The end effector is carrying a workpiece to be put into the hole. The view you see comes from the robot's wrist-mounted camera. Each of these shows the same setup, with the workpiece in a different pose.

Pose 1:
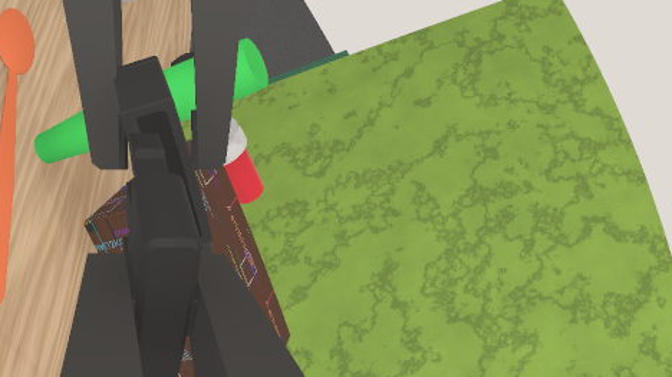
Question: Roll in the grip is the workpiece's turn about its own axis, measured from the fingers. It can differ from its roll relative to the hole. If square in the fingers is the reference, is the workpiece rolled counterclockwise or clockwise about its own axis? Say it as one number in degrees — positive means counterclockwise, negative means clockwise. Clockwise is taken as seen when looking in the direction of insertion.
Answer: 0

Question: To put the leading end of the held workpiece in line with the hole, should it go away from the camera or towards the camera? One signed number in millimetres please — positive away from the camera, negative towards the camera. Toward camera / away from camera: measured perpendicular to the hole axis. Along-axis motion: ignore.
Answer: -1.2

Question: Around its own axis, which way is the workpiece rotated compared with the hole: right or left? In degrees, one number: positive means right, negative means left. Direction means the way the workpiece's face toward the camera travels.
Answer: 20

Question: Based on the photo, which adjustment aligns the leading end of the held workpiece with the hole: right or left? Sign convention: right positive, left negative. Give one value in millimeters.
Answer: 7.3

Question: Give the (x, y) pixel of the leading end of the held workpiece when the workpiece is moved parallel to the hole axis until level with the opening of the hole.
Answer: [139, 193]

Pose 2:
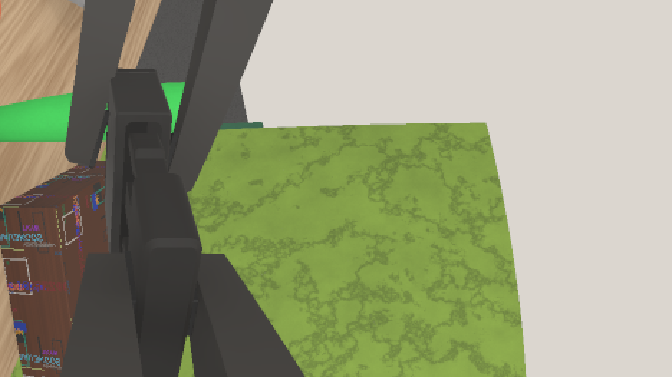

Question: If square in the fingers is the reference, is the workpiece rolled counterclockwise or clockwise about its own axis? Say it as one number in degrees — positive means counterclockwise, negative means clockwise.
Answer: 0

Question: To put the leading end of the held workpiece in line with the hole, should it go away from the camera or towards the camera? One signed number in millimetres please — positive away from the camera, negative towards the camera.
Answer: 0.0

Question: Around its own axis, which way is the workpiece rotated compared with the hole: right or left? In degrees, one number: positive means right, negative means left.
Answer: 0

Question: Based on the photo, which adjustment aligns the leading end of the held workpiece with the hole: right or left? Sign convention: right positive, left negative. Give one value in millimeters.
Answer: 0.0

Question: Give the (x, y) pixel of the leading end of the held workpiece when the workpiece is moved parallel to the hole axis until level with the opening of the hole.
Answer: [139, 192]

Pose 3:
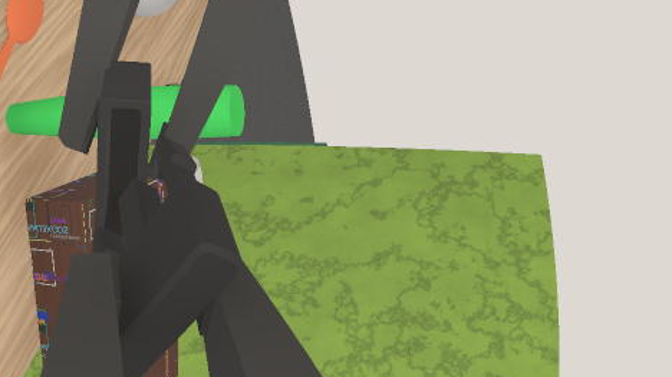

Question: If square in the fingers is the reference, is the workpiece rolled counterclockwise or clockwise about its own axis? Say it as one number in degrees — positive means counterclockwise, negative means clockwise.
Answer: -29

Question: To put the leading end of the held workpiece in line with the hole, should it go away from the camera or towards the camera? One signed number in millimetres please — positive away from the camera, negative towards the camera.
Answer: 1.0

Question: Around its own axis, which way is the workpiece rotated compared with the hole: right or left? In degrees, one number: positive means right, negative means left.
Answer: 29

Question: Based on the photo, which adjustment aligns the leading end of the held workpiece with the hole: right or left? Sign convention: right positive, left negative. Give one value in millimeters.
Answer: -4.0

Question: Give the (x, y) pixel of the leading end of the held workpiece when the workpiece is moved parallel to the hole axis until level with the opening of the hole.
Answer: [138, 174]
